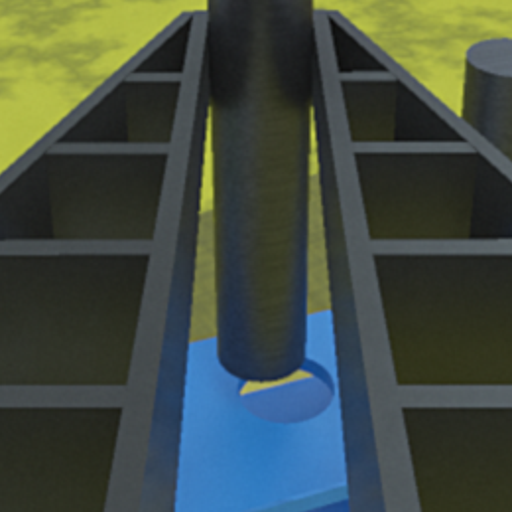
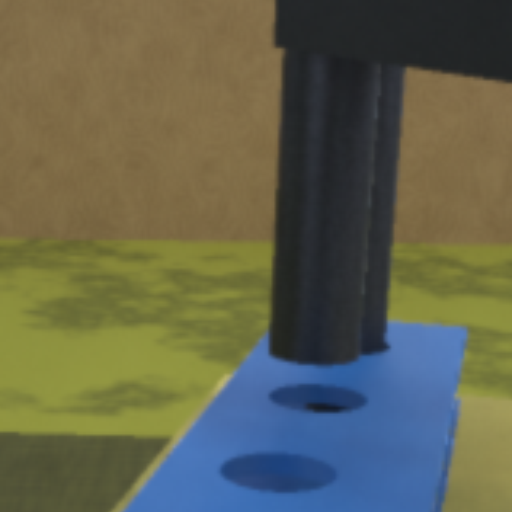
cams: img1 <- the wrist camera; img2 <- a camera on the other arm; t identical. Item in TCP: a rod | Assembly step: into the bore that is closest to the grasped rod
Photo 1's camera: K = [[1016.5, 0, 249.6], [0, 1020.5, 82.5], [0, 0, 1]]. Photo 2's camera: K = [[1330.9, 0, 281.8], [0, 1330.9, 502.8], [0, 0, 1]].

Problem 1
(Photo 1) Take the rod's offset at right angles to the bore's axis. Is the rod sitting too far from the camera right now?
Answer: No
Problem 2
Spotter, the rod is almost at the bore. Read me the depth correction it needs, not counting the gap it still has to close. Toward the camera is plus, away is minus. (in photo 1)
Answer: -0.8 mm
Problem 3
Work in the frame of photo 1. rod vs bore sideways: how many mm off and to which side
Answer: 4.0 mm, left
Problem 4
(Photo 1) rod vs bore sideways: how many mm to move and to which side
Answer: 4.0 mm, right
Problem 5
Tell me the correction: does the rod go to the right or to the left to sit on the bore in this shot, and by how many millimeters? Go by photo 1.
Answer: To the right, 4.0 millimeters
